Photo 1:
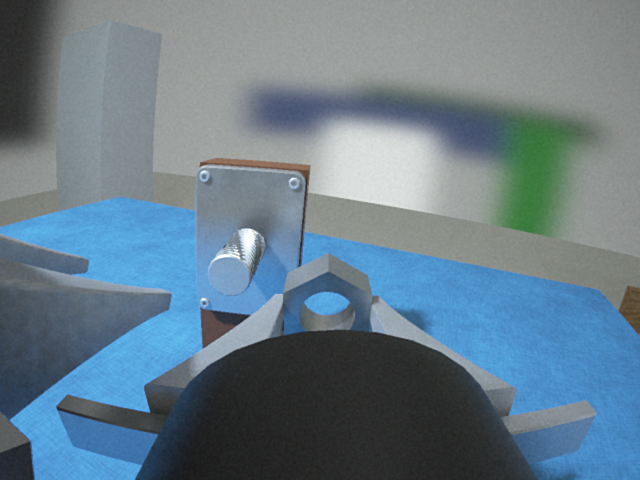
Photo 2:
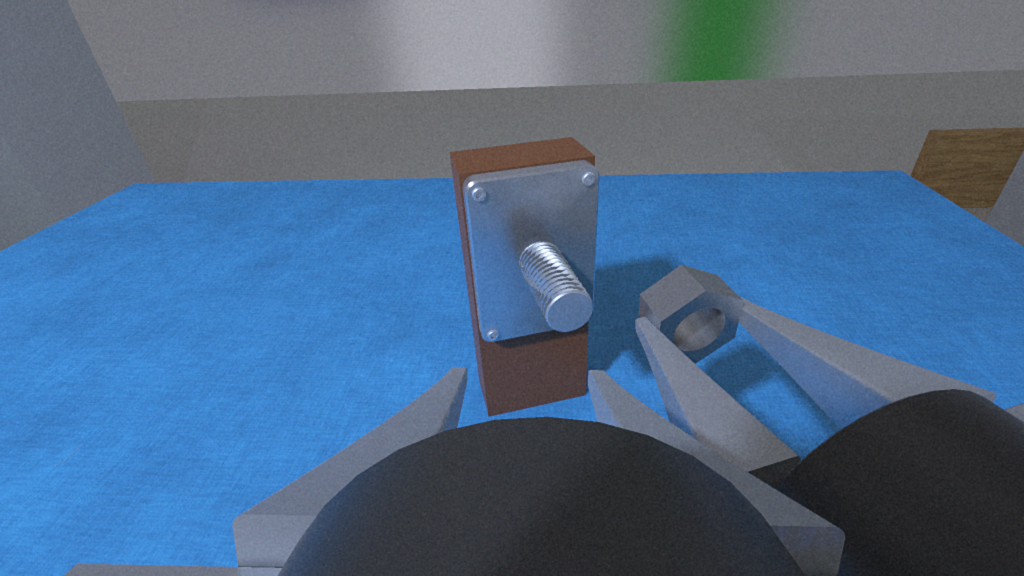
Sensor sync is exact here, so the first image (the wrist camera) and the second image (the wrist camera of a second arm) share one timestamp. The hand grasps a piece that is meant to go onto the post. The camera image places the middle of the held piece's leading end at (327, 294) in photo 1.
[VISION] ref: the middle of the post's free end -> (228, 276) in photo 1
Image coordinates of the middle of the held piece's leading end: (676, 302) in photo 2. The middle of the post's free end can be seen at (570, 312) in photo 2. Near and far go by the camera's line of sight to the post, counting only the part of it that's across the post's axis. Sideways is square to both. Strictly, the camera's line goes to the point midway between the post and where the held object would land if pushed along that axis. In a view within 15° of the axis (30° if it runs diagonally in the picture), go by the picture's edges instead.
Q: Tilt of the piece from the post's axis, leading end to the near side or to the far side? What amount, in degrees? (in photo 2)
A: 3° to the near side

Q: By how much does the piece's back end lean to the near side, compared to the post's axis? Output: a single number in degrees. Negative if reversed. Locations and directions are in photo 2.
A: -3

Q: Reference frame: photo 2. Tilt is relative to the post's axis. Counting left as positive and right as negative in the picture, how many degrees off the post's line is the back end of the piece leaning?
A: 2°

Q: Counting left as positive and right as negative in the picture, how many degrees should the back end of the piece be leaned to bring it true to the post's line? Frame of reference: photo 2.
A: -2°

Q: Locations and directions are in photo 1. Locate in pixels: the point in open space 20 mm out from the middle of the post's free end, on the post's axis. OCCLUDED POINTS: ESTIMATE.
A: (215, 296)

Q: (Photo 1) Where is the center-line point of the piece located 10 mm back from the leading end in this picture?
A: (327, 306)

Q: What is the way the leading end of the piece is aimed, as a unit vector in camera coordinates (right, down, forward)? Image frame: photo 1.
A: [0.02, -0.35, 0.94]

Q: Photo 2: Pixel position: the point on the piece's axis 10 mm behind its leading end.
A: (689, 318)

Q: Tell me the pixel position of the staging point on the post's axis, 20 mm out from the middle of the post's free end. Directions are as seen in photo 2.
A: (588, 344)

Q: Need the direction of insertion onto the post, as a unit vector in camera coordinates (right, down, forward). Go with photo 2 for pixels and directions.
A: [-0.24, -0.53, 0.81]

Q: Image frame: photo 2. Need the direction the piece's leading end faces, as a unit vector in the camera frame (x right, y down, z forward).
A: [-0.24, -0.58, 0.78]

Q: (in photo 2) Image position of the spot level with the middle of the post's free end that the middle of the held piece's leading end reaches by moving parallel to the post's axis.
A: (670, 295)

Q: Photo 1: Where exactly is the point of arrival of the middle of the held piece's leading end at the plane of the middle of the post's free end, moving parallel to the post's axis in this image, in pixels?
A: (326, 289)
